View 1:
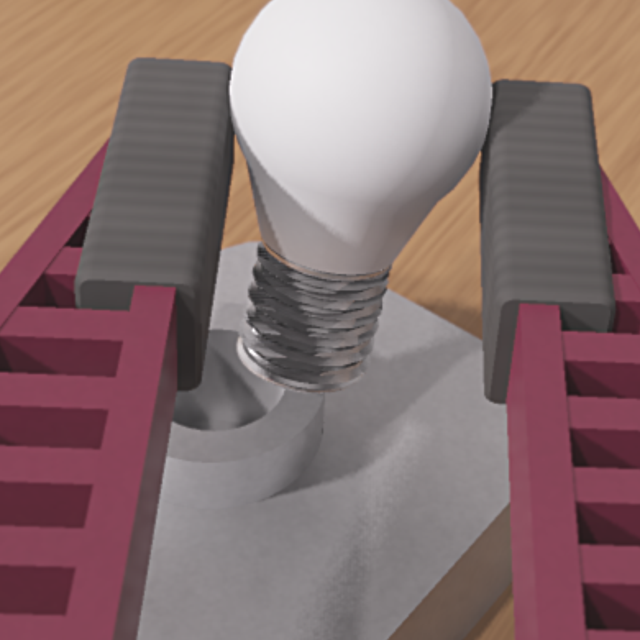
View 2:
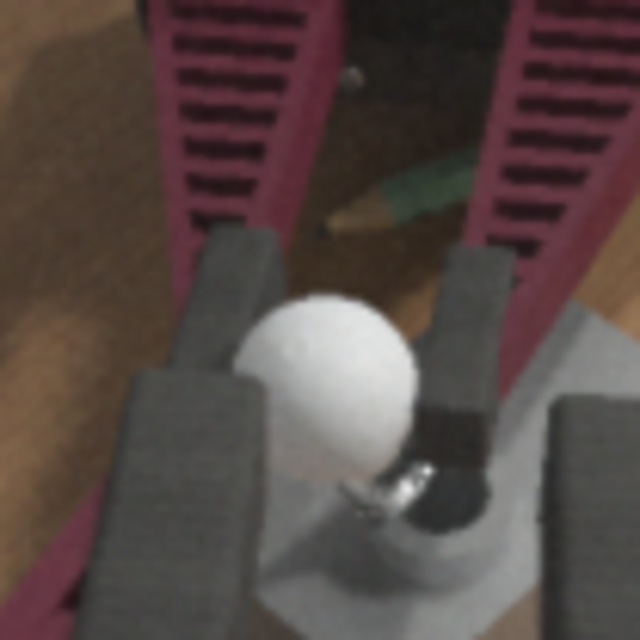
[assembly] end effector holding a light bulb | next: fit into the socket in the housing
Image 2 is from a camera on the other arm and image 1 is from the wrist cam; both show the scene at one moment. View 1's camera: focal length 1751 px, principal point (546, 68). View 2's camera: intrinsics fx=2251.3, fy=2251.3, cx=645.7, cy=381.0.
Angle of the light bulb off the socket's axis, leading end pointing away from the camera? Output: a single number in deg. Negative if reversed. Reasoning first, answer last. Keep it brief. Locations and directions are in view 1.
If it were straight, the light bulb would be seen about 45° from end-on
It's seen about 60° from end-on
Its upper end leans 60 - 45 = 15° away from the camera, so its leading end points toward the camera
=> -15
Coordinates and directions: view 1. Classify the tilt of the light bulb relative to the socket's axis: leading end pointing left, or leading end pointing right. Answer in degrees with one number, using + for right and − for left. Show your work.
Leading end at (301, 359)
30 mm back along its center line: (362, 94)
If it were straight, that would be at (314, 128)
The difference has a component of 49.1 px right
At about 10.61 px/mm, that's 49.1 / 10.61 = 4.6 mm
Its upper end leans asin(4.6 / 30) = 9° that way, so its leading end points left
=> -9
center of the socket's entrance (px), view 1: (215, 378)
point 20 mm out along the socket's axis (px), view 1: (218, 232)
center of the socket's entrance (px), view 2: (443, 495)
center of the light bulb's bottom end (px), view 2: (384, 476)
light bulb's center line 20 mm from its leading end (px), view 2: (344, 419)
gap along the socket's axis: 3.5 mm
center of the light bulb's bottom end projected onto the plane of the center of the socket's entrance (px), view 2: (386, 490)
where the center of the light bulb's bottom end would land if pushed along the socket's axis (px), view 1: (300, 383)
